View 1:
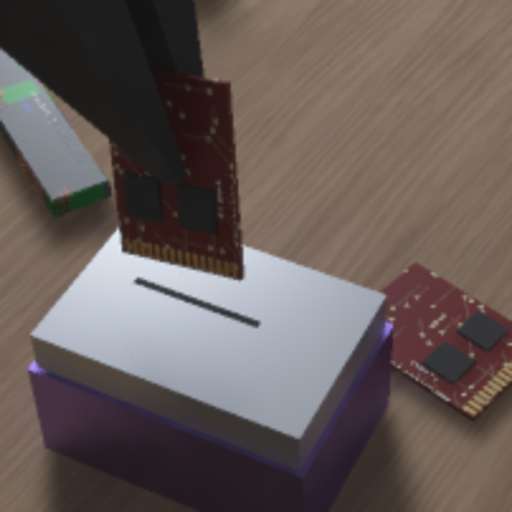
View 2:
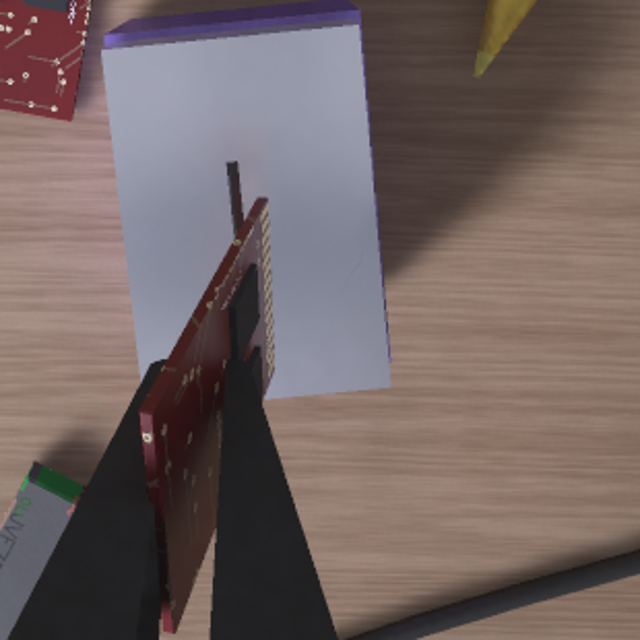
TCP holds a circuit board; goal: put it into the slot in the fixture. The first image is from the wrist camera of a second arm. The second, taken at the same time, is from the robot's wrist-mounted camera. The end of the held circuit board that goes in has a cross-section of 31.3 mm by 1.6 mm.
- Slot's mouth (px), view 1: [196, 302]
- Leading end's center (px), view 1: [182, 265]
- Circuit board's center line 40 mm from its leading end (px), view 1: [165, 88]
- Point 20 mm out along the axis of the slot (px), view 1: [190, 239]
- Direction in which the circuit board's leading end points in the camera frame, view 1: [0.04, 0.91, 0.41]
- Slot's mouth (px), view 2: [241, 249]
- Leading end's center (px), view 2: [267, 285]
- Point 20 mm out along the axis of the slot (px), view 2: [237, 299]
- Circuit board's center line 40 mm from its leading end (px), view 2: [170, 501]
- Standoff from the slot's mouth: 16.3 mm
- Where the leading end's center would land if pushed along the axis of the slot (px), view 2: [267, 246]
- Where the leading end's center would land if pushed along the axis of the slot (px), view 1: [186, 316]
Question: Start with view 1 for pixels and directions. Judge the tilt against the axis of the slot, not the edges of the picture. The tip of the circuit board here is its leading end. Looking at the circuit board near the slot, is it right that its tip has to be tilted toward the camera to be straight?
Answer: No
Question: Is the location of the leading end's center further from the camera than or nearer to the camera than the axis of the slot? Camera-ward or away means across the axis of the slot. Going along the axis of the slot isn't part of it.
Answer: Nearer
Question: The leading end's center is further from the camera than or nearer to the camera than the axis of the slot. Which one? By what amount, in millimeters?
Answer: Nearer, 3.9 mm
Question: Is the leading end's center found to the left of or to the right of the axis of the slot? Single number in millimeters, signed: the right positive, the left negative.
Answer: -2.4
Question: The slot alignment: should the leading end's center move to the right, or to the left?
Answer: Right
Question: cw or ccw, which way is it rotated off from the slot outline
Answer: cw
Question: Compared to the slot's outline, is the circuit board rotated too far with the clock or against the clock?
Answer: with
